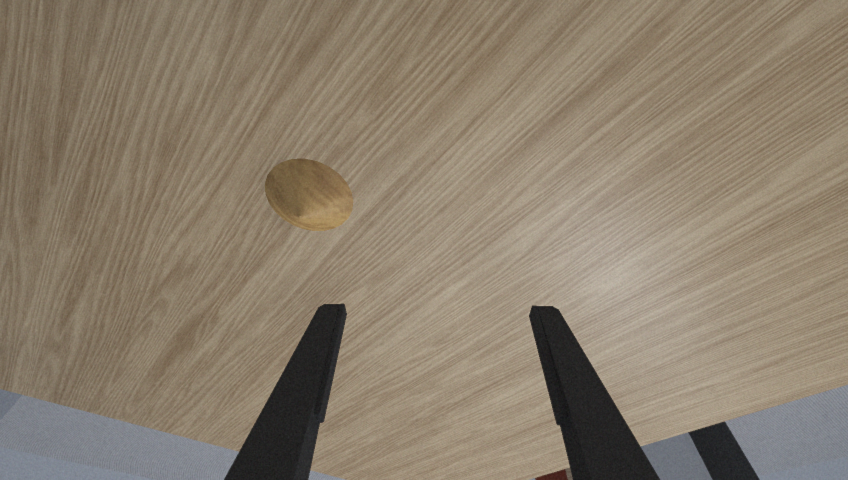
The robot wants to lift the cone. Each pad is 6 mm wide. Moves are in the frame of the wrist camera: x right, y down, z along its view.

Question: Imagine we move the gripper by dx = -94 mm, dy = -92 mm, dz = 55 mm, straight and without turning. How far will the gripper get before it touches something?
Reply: About 104 mm

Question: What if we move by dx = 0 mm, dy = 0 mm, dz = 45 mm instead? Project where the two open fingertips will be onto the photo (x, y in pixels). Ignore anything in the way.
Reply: (367, 289) and (500, 290)

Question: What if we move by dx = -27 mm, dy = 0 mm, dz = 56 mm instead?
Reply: (314, 286) and (439, 287)
